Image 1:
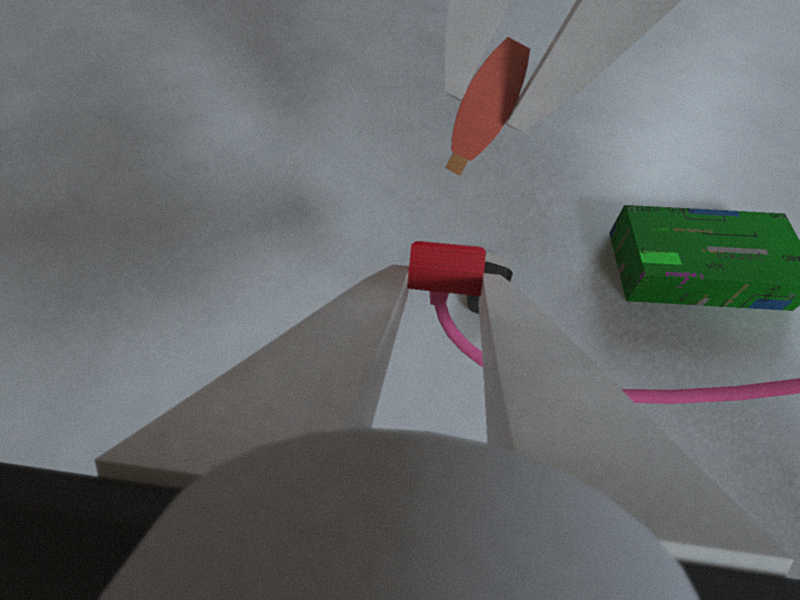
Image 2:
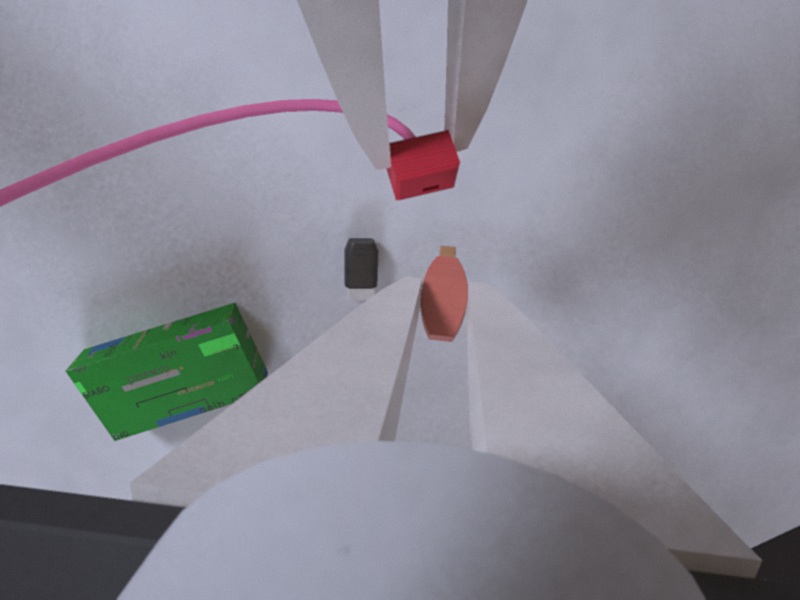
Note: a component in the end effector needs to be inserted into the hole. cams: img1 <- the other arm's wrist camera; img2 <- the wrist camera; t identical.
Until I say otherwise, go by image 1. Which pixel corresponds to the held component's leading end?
x=453, y=171
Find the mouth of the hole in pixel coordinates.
x=444, y=243
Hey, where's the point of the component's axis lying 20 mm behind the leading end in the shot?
x=480, y=117
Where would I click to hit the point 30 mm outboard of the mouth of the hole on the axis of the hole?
x=453, y=155
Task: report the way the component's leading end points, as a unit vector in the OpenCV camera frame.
[-0.39, 0.73, 0.56]
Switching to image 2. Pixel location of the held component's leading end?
x=448, y=248
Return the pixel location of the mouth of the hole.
x=431, y=188
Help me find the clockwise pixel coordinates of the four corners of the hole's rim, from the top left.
x=422, y=188, x=439, y=184, x=439, y=188, x=422, y=192
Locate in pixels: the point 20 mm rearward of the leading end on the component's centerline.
x=445, y=285
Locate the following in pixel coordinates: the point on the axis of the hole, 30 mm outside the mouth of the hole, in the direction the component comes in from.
x=453, y=257
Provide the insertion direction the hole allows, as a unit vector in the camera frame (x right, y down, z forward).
[-0.26, -0.92, 0.29]
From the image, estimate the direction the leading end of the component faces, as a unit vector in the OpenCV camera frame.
[0.12, -0.73, 0.67]
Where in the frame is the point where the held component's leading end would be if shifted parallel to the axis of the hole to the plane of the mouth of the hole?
x=429, y=191
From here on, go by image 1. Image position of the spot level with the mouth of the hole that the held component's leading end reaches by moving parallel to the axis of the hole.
x=445, y=243
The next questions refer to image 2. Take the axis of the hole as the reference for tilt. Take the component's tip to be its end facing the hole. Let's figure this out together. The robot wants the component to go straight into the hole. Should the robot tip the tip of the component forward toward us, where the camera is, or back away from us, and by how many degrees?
Forward toward us, 30 degrees.
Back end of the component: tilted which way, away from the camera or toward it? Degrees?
Toward the camera, 30°
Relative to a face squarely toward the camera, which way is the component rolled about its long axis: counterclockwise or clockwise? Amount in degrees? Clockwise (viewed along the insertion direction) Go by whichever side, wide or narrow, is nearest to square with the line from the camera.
Hard to tell from this view: somewhere between 11° clockwise and 18° counterclockwise. I'd look again from closer, or from another side.
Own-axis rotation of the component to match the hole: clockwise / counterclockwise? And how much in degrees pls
Hard to tell from this view: somewhere between 7° clockwise and 23° counterclockwise. I'd look again from closer, or from another side.
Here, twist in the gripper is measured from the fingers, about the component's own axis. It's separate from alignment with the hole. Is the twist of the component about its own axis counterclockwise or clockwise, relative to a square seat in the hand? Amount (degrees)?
Unclear from this view: probably between 28° clockwise and 2° counterclockwise. I'd look again from closer, or from another side.
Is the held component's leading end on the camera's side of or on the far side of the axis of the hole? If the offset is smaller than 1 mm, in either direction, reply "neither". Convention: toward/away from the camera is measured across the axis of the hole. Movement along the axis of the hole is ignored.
Far side
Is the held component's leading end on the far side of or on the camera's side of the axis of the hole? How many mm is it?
2.2 mm to the far side
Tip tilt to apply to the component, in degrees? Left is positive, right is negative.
+15°
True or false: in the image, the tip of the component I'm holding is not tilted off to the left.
True
